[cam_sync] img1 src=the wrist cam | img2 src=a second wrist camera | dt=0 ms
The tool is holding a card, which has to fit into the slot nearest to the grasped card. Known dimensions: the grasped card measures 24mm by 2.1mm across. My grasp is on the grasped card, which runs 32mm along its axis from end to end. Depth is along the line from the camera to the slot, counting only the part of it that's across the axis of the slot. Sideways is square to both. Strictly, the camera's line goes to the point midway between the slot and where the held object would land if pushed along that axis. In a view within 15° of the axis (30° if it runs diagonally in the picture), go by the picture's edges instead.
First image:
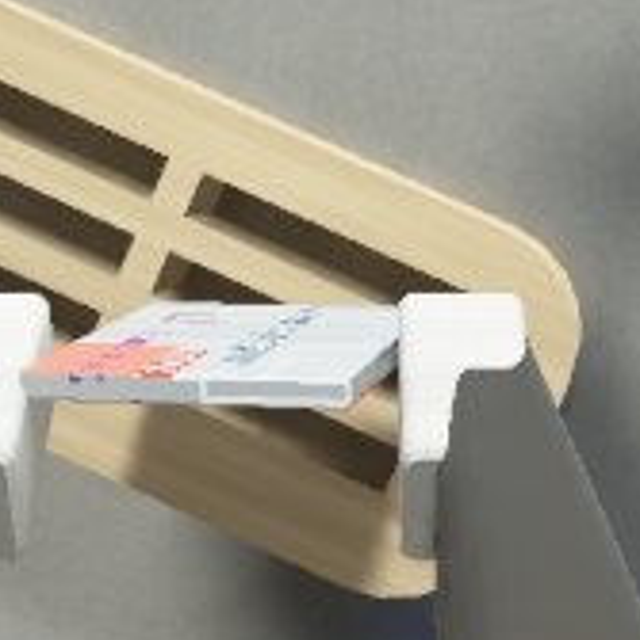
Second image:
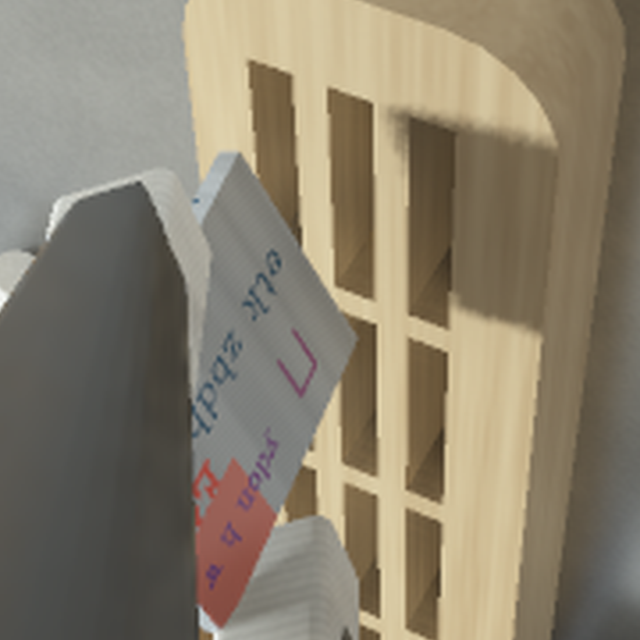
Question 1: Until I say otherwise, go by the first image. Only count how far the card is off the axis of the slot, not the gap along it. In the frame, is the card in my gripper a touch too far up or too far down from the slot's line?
up
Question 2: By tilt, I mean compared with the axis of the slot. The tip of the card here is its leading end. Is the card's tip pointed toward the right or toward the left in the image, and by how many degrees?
Toward the right, 5°
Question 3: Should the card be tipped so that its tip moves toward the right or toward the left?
Its tip should move toward the left.
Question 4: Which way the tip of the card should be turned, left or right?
It should be turned to the left.
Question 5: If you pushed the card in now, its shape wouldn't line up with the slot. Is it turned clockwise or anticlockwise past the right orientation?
It's turned anticlockwise past it.
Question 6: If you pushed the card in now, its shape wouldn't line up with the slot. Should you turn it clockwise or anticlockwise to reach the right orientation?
Turn it clockwise.
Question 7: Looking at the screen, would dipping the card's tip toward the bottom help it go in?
Yes
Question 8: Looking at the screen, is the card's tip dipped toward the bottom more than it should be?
No
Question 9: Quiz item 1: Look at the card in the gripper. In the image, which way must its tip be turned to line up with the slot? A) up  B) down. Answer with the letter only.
B
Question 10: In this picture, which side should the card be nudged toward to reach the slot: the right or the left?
It should be nudged toward the left.
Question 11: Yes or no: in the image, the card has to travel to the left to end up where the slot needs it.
Yes
